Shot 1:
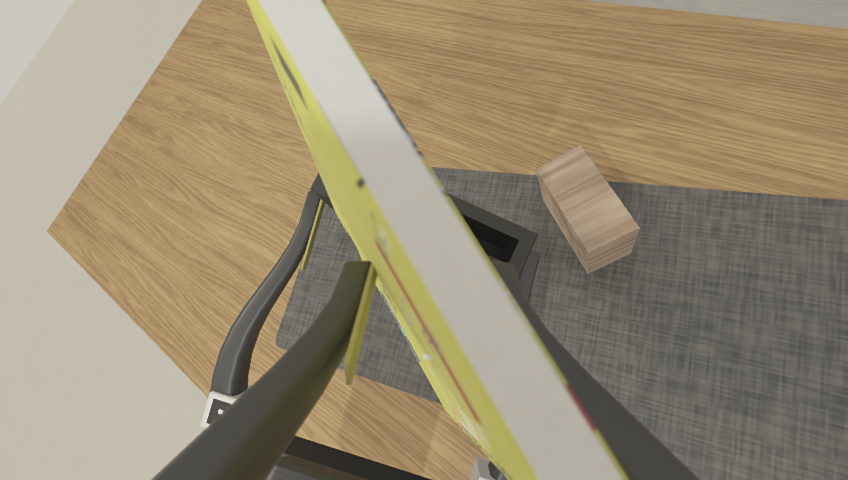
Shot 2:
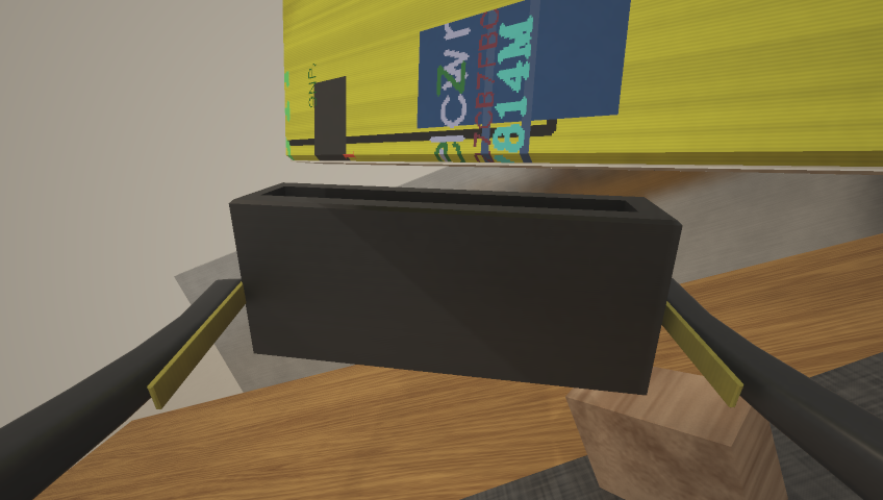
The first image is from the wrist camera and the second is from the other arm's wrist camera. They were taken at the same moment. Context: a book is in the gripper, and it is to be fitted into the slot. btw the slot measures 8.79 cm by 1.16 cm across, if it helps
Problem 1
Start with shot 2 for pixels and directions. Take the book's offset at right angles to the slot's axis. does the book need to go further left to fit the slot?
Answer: yes

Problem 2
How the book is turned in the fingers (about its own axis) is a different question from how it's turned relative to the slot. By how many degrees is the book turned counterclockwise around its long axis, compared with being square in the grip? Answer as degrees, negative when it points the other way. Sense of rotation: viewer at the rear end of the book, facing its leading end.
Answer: +31

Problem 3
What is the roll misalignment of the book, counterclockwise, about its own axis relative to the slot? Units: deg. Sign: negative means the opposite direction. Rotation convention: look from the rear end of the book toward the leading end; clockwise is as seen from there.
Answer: -35

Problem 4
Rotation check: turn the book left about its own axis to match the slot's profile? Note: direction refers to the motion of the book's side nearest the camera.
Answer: no

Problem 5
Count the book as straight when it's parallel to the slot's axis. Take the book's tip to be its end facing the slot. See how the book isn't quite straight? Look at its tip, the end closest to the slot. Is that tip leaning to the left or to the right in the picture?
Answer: Left

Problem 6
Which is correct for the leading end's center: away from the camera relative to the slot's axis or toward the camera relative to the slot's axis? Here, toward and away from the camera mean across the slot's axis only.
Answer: toward

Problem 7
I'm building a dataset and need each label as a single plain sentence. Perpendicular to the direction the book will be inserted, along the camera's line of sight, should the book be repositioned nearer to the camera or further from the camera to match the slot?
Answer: It should be repositioned further from the camera.

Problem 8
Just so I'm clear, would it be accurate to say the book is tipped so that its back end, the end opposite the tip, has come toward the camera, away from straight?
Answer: No

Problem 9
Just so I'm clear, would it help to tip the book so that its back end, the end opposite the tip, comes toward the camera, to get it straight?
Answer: Yes

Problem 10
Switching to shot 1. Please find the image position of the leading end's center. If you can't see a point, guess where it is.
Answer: (398, 299)

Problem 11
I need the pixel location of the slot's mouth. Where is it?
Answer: (420, 209)

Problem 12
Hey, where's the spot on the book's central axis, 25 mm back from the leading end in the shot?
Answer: (399, 289)

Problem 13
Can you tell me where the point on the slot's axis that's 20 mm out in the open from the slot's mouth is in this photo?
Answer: (419, 198)

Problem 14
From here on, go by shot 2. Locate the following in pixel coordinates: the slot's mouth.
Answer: (440, 197)

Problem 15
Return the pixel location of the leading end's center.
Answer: (460, 165)

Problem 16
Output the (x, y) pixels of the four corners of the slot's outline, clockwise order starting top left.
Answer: (260, 195), (284, 186), (625, 200), (639, 212)

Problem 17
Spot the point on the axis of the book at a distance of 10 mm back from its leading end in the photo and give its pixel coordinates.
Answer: (464, 91)

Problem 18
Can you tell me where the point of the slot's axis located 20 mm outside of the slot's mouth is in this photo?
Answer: (441, 110)

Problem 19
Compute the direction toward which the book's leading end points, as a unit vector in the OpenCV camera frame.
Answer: [-0.04, 0.98, 0.17]

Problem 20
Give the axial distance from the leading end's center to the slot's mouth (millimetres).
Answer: 13.2 mm

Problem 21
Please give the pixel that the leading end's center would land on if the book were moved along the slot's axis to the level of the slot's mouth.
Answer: (458, 252)

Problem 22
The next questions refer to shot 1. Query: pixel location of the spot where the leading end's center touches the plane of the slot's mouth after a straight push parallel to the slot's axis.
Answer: (401, 299)
